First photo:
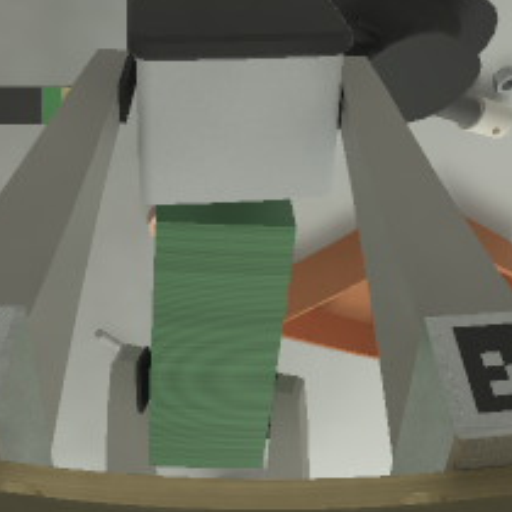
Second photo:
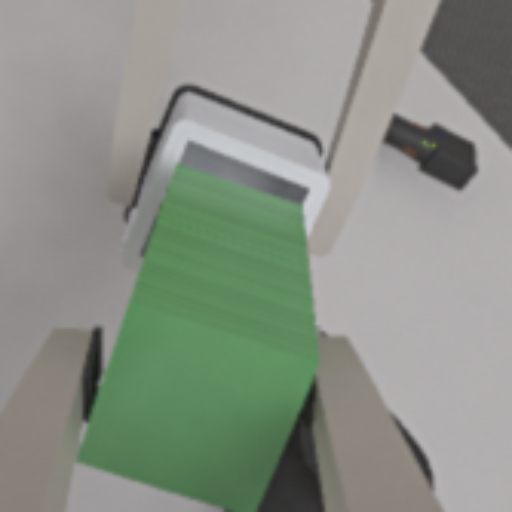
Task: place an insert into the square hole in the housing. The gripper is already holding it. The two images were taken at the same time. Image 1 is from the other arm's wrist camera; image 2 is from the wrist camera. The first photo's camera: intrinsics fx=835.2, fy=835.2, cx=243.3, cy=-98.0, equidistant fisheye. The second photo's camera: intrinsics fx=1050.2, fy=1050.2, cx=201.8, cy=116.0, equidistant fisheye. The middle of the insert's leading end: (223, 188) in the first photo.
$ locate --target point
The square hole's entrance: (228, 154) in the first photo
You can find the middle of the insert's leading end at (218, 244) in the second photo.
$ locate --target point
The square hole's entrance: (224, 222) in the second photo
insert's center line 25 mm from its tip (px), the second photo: (212, 286)
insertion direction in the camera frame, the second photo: [0.01, -0.22, 0.97]
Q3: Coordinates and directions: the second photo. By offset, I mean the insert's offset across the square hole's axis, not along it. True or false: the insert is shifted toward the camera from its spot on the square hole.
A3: False
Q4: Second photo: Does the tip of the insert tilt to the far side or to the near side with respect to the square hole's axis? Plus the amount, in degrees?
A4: 1° to the far side
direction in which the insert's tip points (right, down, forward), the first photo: [0.08, -0.98, -0.20]
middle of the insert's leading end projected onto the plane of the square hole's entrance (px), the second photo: (218, 229)
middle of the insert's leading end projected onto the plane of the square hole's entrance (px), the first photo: (224, 150)
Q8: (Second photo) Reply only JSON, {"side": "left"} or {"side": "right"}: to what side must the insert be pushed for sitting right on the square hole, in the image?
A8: {"side": "right"}
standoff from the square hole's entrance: 10 mm
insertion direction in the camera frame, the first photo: [0.02, -0.98, -0.21]
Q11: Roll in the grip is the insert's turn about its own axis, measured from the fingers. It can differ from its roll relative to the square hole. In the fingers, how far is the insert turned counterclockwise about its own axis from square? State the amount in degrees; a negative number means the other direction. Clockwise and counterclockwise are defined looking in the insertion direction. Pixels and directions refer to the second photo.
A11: -17
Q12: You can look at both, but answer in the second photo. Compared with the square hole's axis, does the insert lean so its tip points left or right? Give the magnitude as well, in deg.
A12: 3° right
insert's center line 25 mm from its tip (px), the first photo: (216, 279)
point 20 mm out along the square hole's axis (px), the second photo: (225, 253)
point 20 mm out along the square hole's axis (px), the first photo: (226, 232)
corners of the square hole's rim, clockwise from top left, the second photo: (188, 139), (310, 188), (258, 301), (138, 255)
